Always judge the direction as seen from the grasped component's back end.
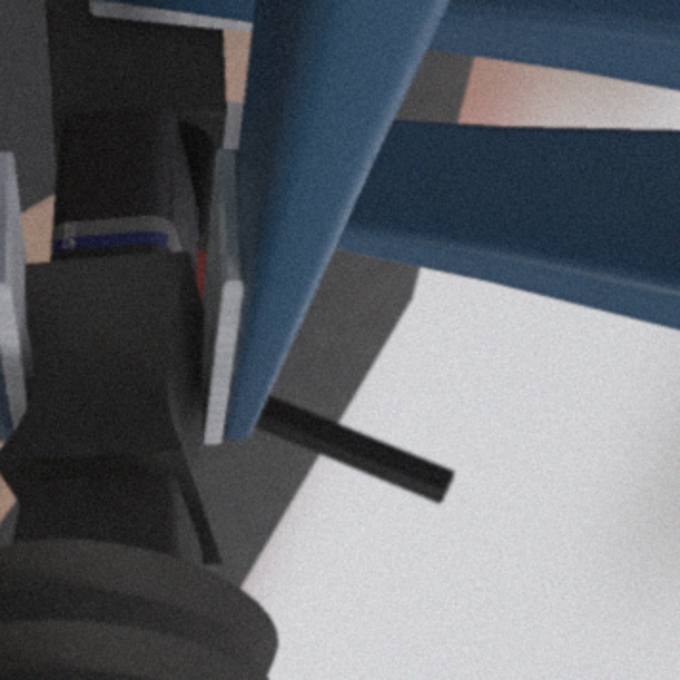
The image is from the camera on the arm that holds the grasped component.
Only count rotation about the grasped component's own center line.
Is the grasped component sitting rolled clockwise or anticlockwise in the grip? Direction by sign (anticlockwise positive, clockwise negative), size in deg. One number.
10.8
